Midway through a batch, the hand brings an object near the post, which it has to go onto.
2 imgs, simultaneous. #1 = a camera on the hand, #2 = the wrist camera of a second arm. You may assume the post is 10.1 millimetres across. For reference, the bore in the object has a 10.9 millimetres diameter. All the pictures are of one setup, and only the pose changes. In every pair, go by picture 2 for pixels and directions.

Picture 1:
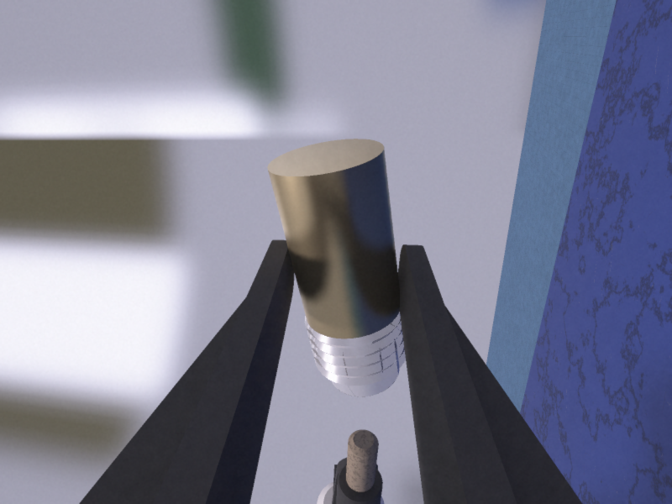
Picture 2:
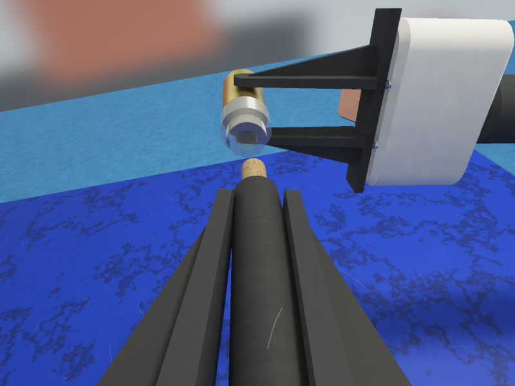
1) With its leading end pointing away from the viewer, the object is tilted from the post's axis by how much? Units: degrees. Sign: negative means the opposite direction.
11
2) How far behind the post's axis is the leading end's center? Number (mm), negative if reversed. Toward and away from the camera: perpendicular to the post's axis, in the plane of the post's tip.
-1
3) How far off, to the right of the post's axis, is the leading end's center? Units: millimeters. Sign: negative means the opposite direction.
-2
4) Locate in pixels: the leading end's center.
(246, 140)
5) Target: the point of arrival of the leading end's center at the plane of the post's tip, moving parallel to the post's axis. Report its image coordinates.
(248, 164)
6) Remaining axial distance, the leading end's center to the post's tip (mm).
30 mm

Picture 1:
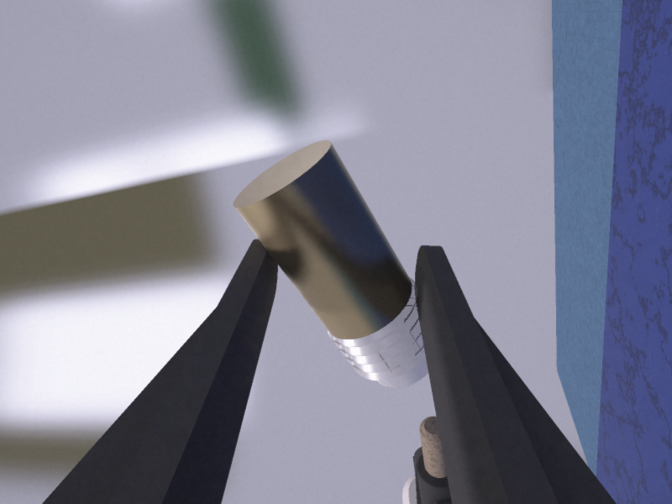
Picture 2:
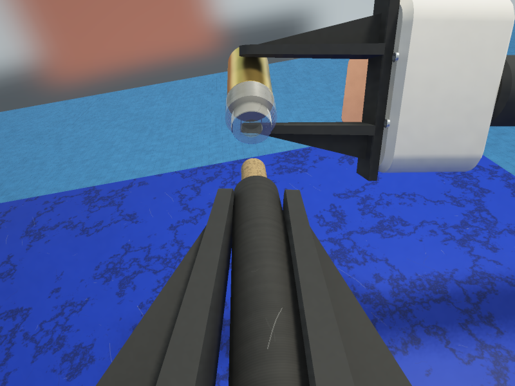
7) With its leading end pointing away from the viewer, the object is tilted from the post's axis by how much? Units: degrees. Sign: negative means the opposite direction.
19
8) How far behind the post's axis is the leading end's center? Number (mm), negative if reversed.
-6
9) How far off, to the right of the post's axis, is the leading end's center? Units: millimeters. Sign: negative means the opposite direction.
1
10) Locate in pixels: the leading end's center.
(251, 128)
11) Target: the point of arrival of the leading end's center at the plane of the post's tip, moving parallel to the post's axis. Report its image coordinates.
(254, 153)
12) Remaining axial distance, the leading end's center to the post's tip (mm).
32 mm

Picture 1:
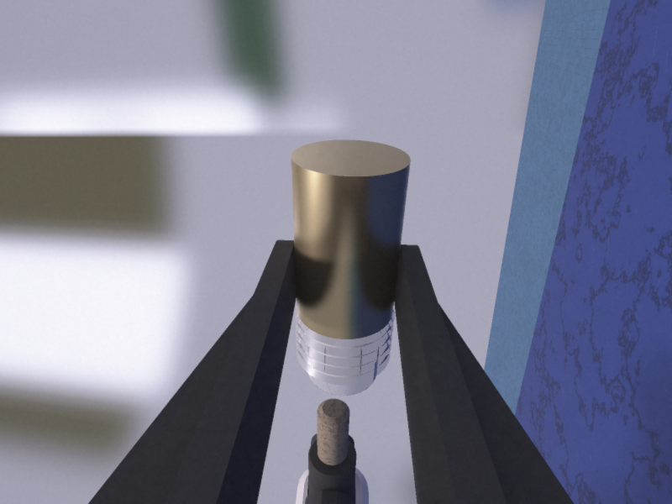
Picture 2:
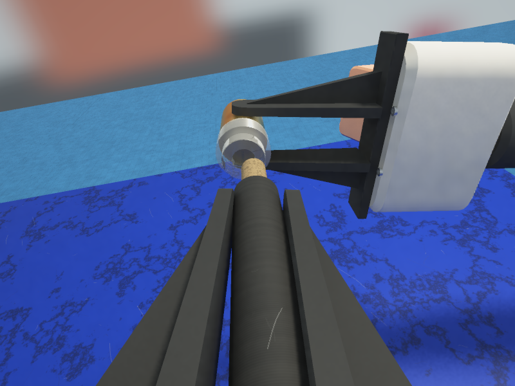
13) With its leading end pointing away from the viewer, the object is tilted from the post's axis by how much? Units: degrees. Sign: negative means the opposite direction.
0
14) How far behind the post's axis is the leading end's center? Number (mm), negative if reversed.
2
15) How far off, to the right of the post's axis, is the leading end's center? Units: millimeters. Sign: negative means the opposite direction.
-4
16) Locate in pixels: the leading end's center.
(243, 160)
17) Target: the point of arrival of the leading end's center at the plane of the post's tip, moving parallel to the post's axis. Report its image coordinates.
(244, 172)
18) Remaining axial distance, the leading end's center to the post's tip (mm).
13 mm

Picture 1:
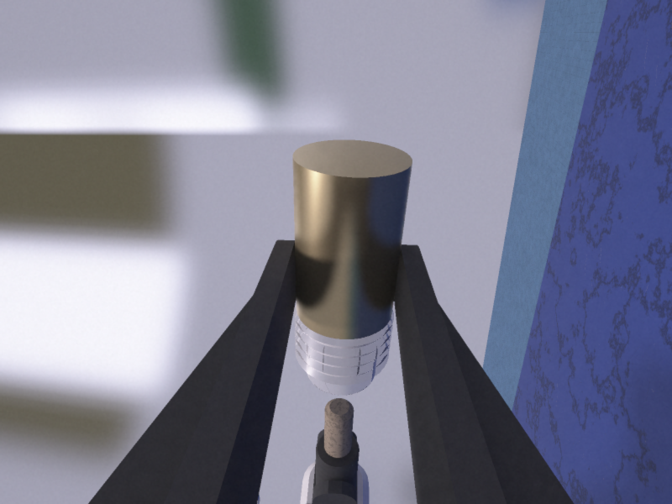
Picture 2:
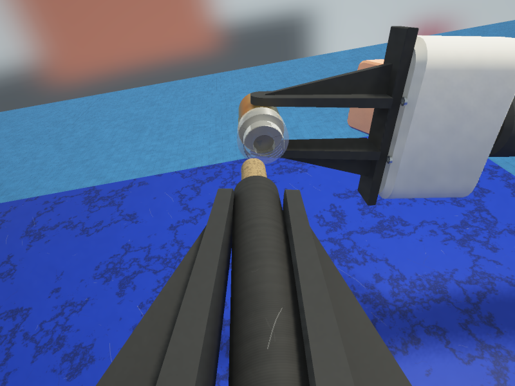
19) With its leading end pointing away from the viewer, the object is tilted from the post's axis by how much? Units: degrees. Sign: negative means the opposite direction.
-1
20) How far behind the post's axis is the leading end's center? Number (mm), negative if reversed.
1
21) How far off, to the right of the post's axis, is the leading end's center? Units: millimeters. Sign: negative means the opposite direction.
6
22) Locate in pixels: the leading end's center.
(264, 145)
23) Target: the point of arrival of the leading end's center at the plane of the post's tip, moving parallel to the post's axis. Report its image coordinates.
(268, 167)
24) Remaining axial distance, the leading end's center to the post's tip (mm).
25 mm
